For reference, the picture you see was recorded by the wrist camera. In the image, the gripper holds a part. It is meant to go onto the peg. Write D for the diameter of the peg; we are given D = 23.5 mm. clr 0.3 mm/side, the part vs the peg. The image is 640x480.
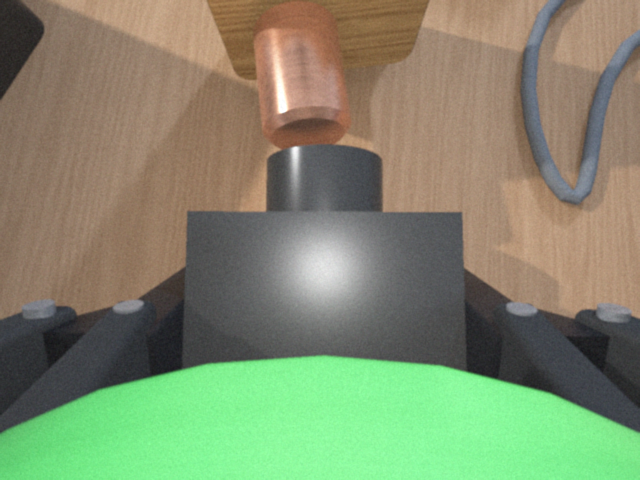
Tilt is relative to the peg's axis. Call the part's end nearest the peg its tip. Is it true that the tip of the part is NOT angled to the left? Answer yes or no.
yes
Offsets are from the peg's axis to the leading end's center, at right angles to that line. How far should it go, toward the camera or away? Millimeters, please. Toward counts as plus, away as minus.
-2.0 mm
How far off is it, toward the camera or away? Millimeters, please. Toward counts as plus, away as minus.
+2.0 mm
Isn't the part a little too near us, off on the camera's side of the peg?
Yes
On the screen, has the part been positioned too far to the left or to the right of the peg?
It has been positioned too far to the right.
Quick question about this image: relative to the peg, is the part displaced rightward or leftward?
It's displaced rightward.
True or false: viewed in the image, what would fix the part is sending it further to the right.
False
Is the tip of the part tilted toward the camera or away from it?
toward
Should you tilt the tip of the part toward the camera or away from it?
away
